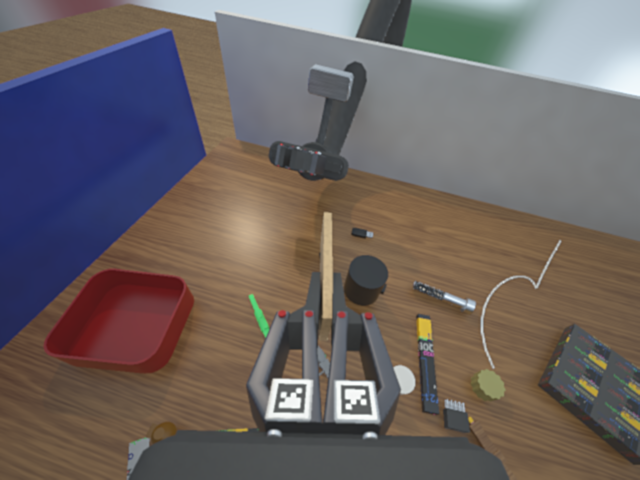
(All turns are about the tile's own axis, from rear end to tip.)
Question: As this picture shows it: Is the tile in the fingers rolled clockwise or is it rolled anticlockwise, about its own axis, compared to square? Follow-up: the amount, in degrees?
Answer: clockwise, 5 degrees

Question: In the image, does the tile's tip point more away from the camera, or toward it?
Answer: away

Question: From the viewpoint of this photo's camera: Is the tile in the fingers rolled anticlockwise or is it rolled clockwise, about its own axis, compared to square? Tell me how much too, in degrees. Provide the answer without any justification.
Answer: clockwise, 5 degrees

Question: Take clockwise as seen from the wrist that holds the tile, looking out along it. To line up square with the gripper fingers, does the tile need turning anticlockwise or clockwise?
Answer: anticlockwise

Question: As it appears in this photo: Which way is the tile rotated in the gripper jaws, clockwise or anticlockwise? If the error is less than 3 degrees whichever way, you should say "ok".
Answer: clockwise
